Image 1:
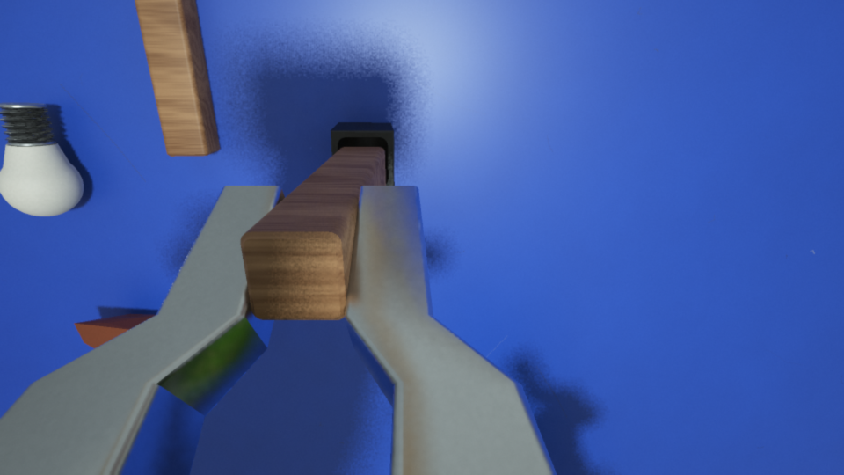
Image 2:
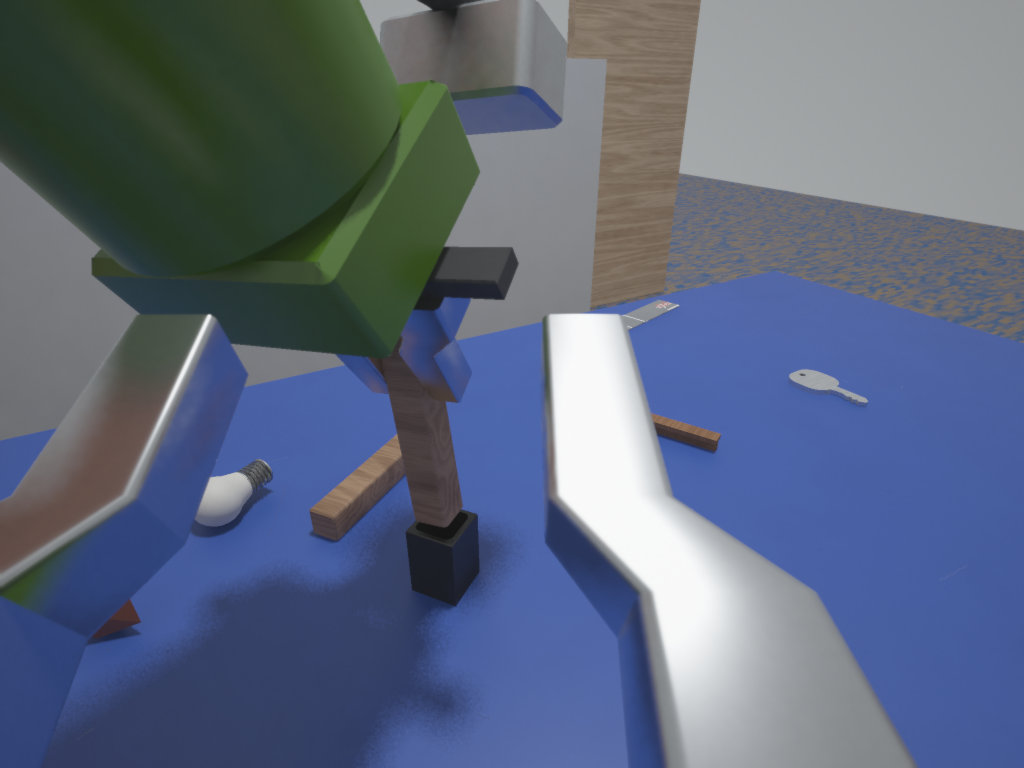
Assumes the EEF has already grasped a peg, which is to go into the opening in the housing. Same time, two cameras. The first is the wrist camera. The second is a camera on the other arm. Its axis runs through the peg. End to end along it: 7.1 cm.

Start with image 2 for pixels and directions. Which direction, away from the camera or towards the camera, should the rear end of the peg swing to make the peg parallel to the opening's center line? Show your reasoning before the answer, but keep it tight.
Tip at [439, 514]
50 mm back along its center line: [415, 384]
If it were straight, that would be at [430, 386]
The difference has a component of 3.1 px away from the camera
At about 1.49 px/mm, that's 3.1 / 1.49 = 2.1 mm
Its rear end leans asin(2.1 / 50) = 2° that way, so its tip points towards the camera
So: Towards

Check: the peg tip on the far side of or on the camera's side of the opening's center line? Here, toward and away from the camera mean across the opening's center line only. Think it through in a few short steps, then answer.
Tip at [439, 514], opening at [442, 521]
Gap along the axis ≈ 4.3 mm
Pushed straight in, it lands at [440, 523]
Its miss has a component of 1.9 px towards the camera
Scale that way ≈ 1.89 px/mm
Offset = 1.9 / 1.89 = 1.0 mm
So: Camera's side

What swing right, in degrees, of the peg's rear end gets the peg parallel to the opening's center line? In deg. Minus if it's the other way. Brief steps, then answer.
Tip at [439, 514]
50 mm back along its center line: [415, 384]
If it were straight, that would be at [430, 386]
The difference has a component of 14.8 px left
At about 3.3 px/mm, that's 14.8 / 3.3 = 4.5 mm
Its rear end leans asin(4.5 / 50) = 5° that way, so its tip points right
So: 5
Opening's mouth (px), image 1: [363, 162]
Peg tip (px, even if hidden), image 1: [363, 169]
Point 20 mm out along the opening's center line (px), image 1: [361, 176]
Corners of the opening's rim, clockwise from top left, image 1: [336, 137], [387, 137], [388, 186], [339, 187]
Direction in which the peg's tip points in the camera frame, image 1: [0.00, -0.36, 0.93]
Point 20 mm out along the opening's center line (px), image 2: [438, 475]
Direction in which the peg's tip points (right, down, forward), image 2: [0.09, 0.89, 0.44]
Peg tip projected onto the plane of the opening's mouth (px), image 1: [363, 166]

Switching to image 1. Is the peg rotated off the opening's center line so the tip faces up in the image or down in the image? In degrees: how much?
Up, 1°
